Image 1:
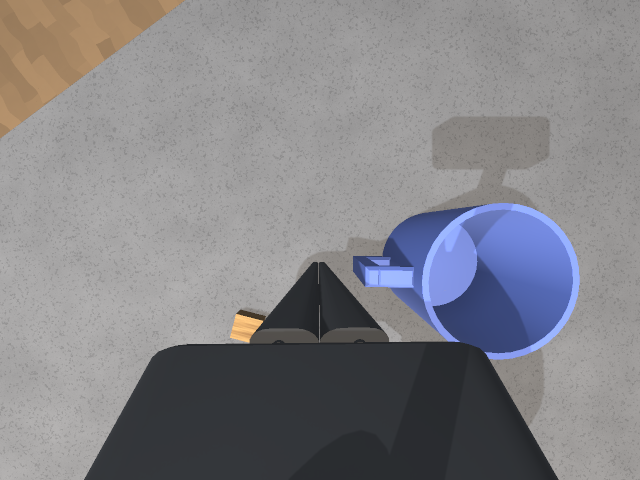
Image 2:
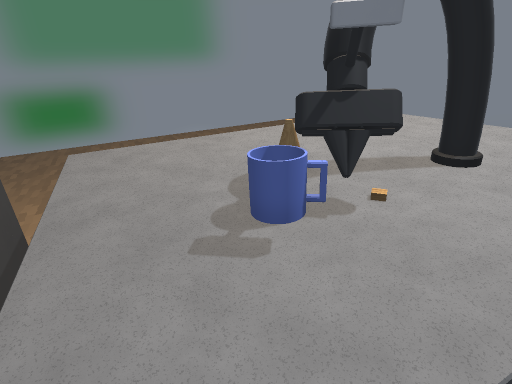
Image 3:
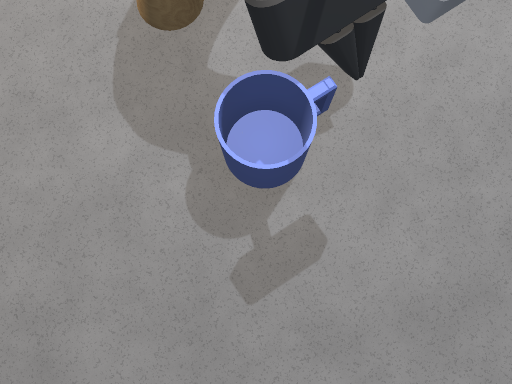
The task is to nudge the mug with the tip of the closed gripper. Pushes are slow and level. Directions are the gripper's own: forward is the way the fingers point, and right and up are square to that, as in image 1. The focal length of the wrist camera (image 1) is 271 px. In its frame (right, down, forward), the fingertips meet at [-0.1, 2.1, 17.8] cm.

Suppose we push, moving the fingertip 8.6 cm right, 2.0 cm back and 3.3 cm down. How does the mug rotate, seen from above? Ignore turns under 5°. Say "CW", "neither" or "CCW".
CCW

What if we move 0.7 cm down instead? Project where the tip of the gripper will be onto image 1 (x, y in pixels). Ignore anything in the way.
[318, 279]

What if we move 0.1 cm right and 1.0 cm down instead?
[320, 282]

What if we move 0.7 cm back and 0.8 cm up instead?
[318, 269]

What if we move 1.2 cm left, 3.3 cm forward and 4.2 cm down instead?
[304, 284]

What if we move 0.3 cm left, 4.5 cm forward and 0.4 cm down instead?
[314, 239]

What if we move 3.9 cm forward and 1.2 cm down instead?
[318, 251]

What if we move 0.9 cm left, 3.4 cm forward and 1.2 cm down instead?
[307, 255]

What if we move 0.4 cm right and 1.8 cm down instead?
[324, 291]
